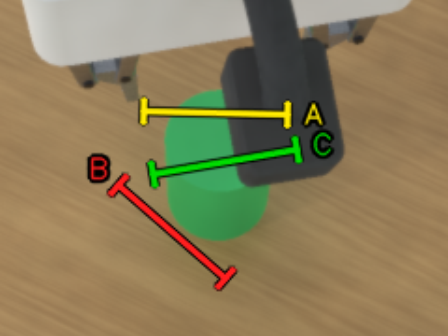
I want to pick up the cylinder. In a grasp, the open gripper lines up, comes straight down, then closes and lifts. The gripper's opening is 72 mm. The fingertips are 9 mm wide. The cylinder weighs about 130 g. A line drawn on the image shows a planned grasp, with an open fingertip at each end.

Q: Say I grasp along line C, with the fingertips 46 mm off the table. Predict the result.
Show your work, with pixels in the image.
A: Open fingertips: (153, 174) and (296, 149)
Way in: clear.
The fingers overlap it by 22 mm from their tips.
Width at the pads: 52 mm
Once gripped, the pads press on it head-on.
Weight: about 130 g
Center of mass: (218, 168), 3 mm horizontally from the middle of where it's gripped
The pads can hold that.
Answer: It's held firmly, and lifts cleanly.
